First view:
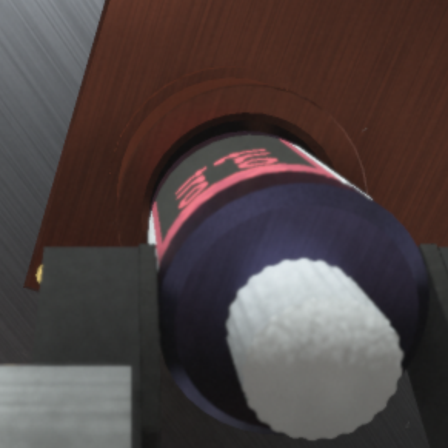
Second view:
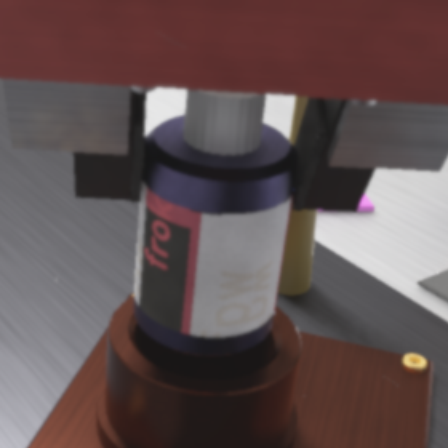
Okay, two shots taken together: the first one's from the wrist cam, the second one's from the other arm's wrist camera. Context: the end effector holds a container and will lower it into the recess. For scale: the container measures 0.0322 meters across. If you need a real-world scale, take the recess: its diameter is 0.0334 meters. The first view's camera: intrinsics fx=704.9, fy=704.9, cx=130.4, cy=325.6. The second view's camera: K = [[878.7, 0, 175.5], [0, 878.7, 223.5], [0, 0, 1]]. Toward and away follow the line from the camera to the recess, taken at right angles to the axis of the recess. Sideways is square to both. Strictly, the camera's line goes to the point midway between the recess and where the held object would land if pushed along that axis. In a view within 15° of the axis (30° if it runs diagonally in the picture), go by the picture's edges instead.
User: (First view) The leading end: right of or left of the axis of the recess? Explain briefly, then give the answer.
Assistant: Leading end at [239, 223], recess at [241, 216]
Gap along the axis ≈ 3.9 mm
Pushed straight in, it lands at [236, 218]
Its miss has a component of 5.6 px left
Scale that way ≈ 5.67 px/mm
Offset = 5.6 / 5.67 = 1.0 mm
Answer: Left
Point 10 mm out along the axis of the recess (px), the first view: [250, 230]
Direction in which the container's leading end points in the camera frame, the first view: [0.00, -0.39, 0.92]
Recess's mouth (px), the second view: [204, 331]
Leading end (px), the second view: [202, 318]
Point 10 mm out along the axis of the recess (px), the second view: [208, 295]
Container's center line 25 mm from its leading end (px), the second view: [212, 224]
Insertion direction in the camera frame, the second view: [-0.07, 0.88, 0.47]
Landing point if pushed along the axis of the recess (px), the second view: [201, 332]

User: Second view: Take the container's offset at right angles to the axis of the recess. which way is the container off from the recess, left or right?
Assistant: left

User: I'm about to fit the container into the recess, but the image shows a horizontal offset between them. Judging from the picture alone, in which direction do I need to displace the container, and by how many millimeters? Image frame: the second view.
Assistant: Right, 0.9 mm.
